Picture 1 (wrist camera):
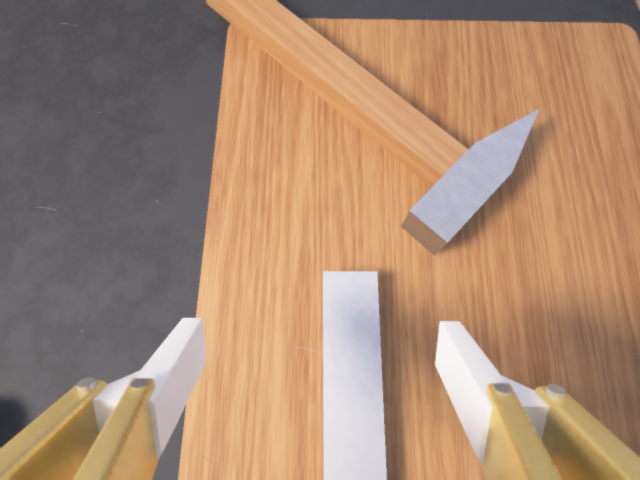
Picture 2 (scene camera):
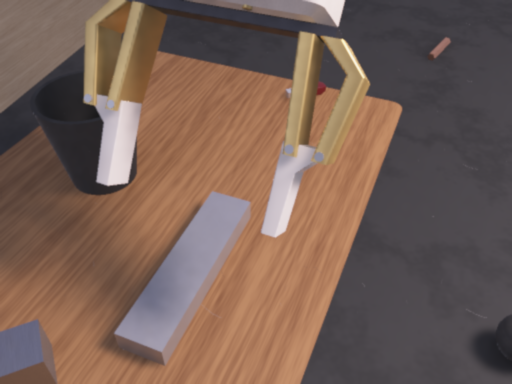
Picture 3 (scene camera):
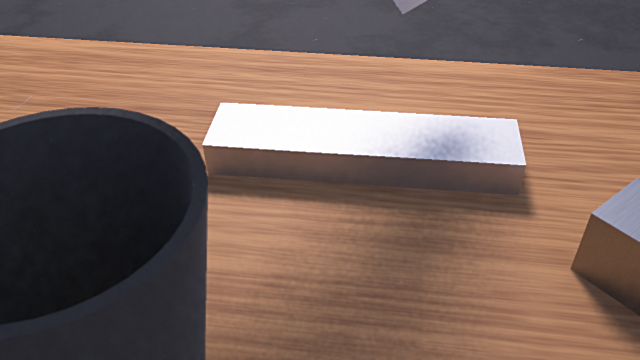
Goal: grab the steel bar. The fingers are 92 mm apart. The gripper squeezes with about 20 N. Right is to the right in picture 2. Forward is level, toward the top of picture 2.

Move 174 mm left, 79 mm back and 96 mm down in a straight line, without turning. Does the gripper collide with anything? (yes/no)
yes
